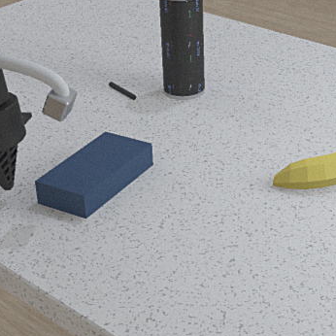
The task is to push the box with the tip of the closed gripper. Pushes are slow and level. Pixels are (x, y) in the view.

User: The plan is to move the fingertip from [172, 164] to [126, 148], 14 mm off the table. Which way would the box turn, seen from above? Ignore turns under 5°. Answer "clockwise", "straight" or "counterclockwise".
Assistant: counterclockwise
